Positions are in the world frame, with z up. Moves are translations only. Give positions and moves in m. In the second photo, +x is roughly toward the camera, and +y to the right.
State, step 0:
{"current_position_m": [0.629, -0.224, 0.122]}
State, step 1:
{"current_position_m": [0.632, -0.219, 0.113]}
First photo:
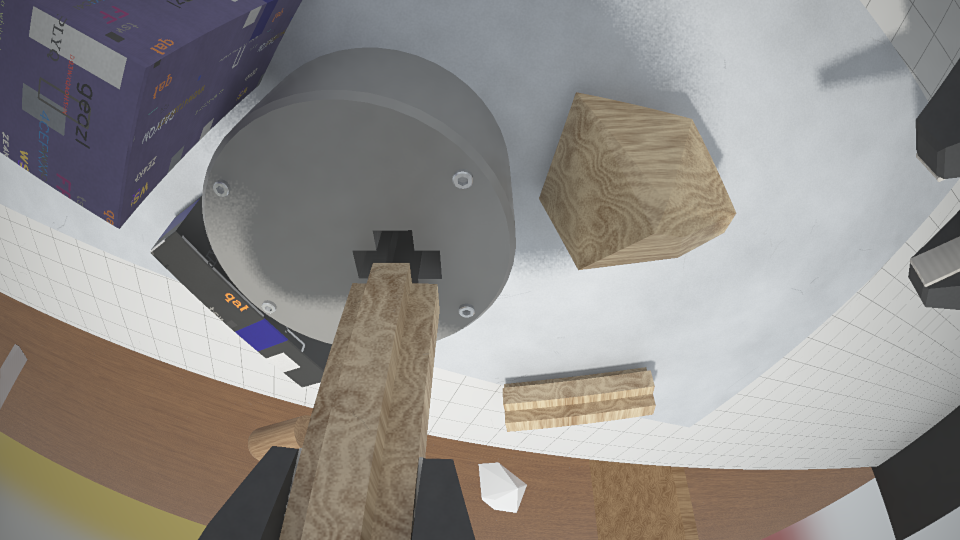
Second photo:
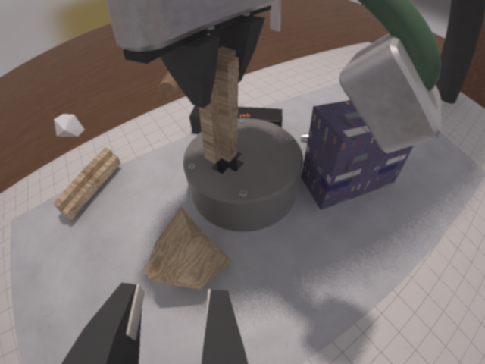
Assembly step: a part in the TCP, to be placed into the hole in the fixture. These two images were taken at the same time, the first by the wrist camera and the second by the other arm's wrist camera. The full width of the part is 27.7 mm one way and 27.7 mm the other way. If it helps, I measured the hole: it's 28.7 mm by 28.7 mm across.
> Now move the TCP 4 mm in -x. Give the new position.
[0.628, -0.219, 0.113]
